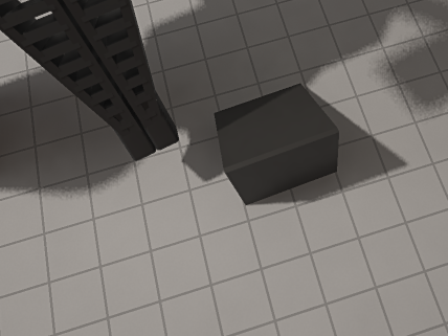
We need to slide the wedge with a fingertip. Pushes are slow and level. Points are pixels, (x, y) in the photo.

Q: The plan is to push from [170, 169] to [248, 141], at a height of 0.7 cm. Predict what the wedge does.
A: It slides, and turns clockwise by about 15° (seen from above).
